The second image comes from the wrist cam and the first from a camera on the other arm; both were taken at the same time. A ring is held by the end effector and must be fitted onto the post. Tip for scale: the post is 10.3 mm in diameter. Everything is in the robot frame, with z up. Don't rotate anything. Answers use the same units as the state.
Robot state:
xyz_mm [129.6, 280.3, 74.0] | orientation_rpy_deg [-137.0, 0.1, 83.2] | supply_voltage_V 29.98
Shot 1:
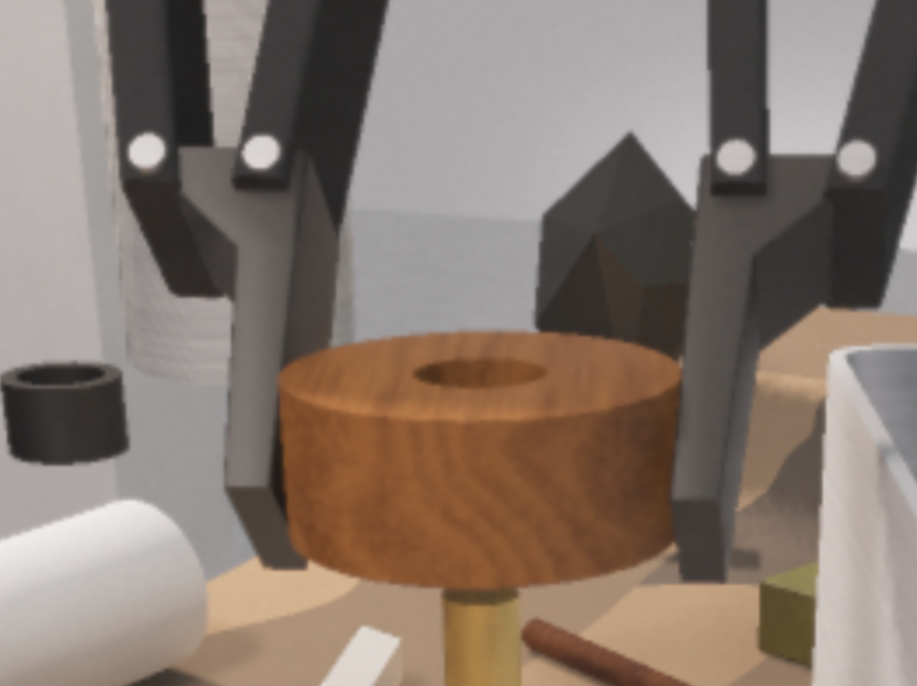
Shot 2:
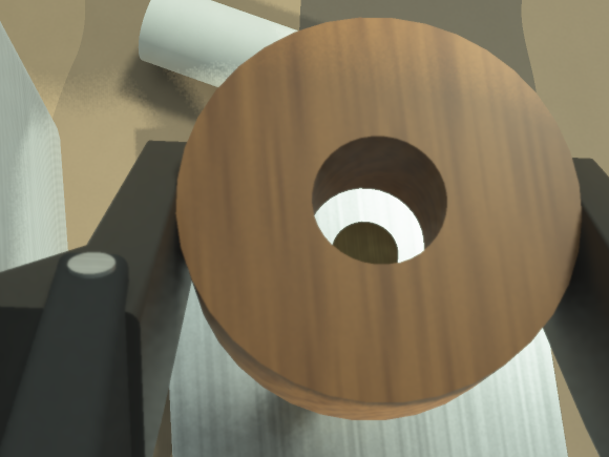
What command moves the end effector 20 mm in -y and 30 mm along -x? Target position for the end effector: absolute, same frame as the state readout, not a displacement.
[99.6, 260.3, 74.0]
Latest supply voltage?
29.98 V
